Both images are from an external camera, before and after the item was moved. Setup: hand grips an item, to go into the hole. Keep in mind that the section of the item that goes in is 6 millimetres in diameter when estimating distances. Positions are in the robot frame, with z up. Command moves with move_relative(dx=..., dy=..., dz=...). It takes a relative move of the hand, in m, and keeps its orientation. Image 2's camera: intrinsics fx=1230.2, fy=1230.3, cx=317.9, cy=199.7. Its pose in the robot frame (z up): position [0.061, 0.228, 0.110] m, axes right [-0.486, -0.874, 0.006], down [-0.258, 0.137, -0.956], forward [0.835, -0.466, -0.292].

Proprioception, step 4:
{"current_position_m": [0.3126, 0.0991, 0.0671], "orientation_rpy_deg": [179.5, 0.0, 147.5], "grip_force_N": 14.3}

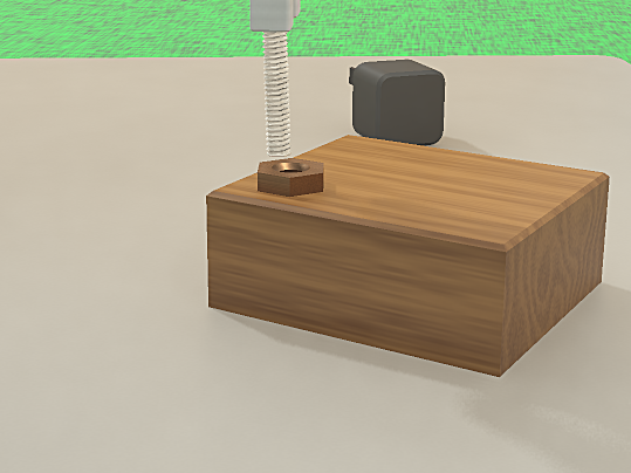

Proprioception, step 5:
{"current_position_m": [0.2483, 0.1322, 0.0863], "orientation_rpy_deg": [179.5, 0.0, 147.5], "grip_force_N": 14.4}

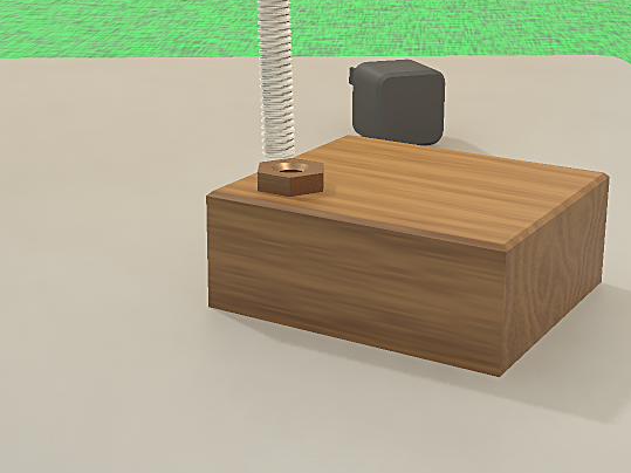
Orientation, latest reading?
[179.5, 0.0, 147.5]

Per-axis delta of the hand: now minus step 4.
[-0.0643, 0.0331, 0.0192]

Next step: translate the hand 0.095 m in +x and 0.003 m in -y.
move_relative(dx=0.0950, dy=-0.0030, dz=0.0000)
